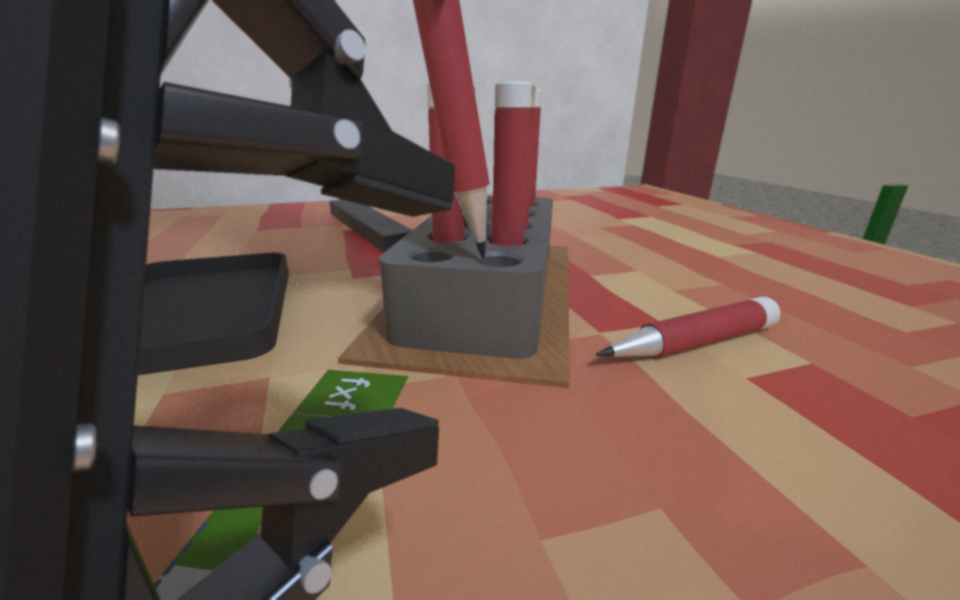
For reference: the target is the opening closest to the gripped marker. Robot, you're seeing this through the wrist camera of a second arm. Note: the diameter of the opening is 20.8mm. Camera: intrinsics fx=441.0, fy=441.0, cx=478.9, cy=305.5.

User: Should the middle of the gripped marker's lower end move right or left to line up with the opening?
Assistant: right

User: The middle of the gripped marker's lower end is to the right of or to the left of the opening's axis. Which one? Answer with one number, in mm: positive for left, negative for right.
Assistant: 8

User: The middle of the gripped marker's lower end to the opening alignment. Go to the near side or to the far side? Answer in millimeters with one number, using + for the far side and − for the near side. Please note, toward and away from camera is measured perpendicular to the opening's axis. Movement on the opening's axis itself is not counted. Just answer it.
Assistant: 3

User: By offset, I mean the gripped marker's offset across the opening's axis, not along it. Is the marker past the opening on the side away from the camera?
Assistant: No

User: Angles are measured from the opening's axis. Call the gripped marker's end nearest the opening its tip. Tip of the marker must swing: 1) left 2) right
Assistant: 1

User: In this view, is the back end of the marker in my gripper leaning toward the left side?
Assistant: Yes

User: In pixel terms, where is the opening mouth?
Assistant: (499, 258)

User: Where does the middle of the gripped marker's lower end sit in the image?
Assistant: (483, 257)

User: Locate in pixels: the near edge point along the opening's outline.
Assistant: (499, 265)

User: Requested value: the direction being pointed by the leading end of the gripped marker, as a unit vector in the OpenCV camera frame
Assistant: [0.18, 0.90, 0.41]

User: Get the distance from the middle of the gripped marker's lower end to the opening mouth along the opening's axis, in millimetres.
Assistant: 2 mm

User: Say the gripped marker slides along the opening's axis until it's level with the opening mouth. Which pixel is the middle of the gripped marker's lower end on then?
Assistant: (483, 260)

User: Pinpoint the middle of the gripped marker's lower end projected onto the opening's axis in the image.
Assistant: (499, 255)

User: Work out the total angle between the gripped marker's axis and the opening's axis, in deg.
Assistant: 11 degrees
